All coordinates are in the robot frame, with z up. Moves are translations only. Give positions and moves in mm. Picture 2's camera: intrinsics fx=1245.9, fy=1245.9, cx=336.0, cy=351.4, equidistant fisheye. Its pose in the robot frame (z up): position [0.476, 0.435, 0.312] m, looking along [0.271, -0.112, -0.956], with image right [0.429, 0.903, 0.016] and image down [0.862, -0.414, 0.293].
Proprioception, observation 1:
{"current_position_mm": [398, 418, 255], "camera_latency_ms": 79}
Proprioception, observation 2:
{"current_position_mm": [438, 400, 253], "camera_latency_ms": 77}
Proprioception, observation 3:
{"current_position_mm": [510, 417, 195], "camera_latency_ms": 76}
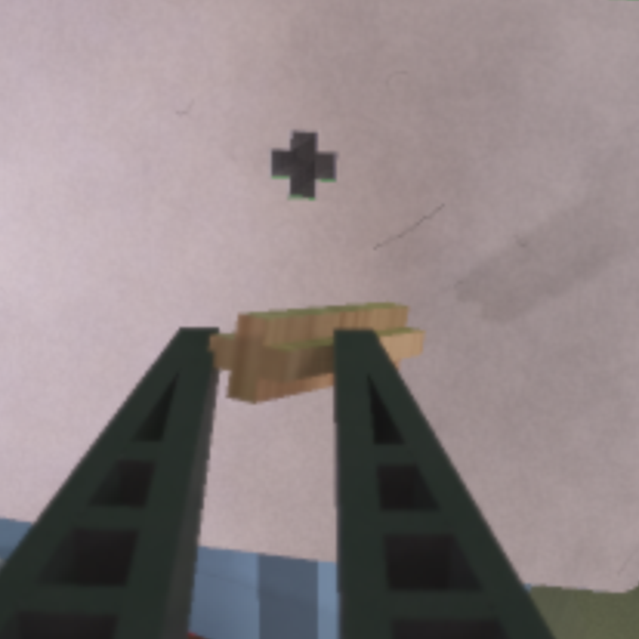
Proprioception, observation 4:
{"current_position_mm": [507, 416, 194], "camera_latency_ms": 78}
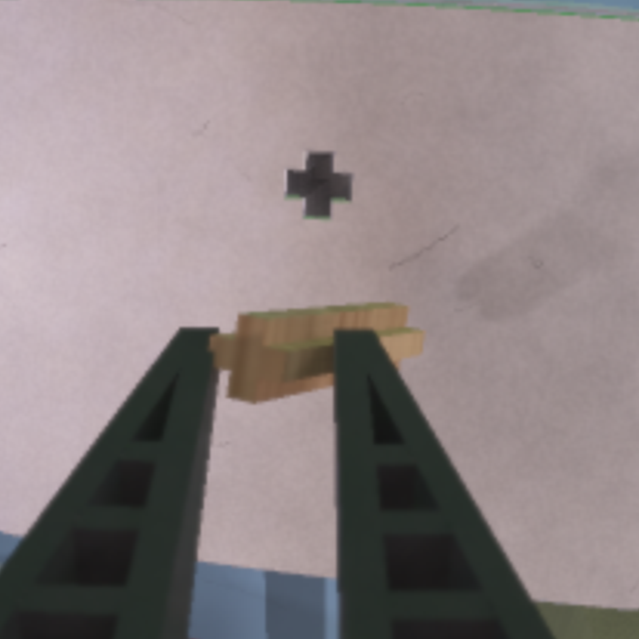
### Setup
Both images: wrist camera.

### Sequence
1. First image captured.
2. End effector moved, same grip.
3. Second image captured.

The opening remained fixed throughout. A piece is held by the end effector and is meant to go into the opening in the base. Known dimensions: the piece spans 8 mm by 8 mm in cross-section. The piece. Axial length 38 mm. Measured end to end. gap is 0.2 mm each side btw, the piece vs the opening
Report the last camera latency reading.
78 ms
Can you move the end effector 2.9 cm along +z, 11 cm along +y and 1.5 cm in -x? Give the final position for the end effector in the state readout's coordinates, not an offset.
[492, 526, 223]
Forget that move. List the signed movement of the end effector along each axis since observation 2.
[69, 16, -59]
